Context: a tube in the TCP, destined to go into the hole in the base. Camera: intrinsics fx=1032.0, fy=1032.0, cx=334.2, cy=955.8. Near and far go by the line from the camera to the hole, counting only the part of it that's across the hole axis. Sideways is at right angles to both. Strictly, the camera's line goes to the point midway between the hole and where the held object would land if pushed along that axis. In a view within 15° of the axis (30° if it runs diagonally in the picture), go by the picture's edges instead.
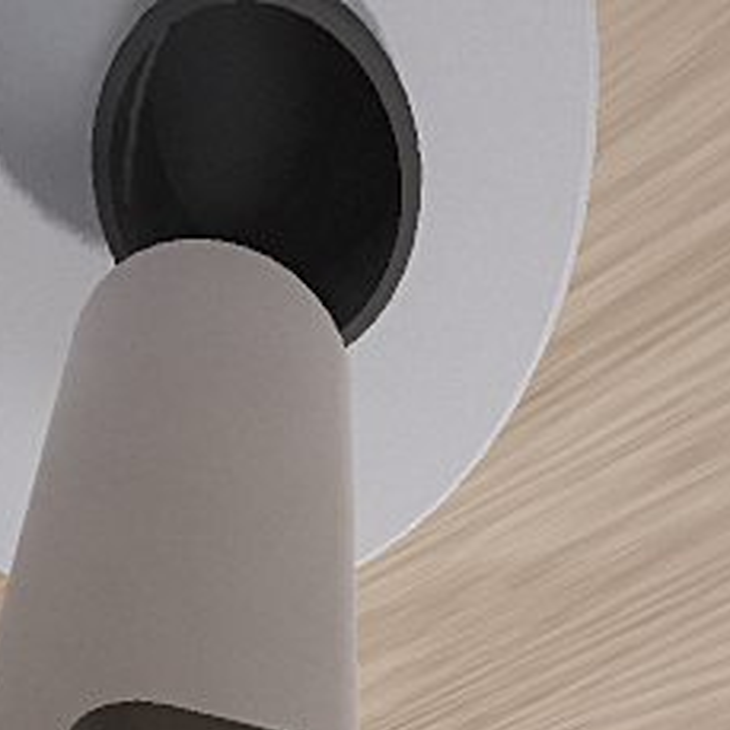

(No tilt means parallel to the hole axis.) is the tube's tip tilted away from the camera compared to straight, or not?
no
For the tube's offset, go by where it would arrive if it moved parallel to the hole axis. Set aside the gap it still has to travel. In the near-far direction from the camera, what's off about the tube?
It's too far from the camera.
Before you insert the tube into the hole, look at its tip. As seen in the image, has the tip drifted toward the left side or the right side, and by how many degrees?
The left side, 6 degrees
